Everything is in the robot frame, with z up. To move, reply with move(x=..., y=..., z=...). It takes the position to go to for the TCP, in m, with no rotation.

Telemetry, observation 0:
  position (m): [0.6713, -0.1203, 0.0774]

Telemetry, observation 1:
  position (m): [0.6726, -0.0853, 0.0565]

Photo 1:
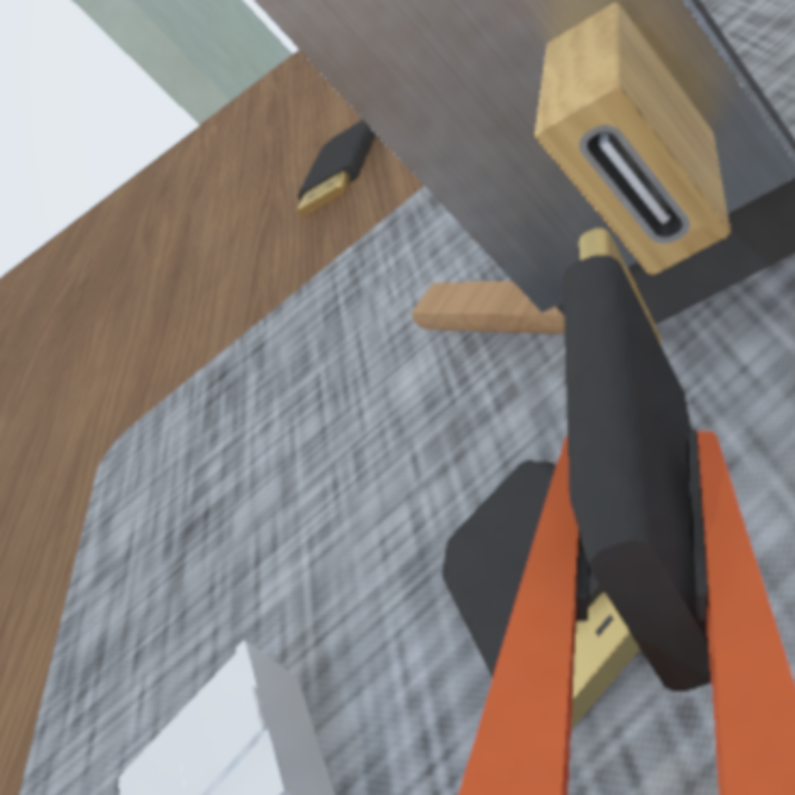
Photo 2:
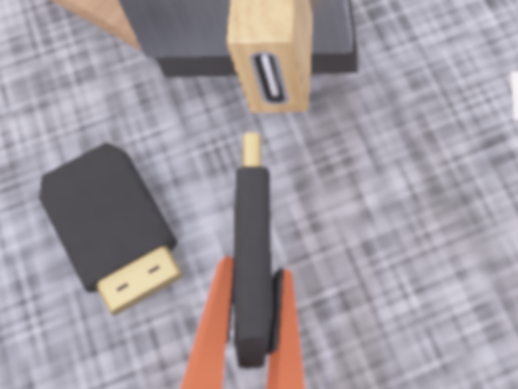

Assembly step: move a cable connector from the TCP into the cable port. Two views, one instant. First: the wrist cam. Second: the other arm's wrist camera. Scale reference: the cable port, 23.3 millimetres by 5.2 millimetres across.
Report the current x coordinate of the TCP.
0.6726
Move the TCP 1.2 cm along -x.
move(x=0.6606, y=-0.0853, z=0.0565)
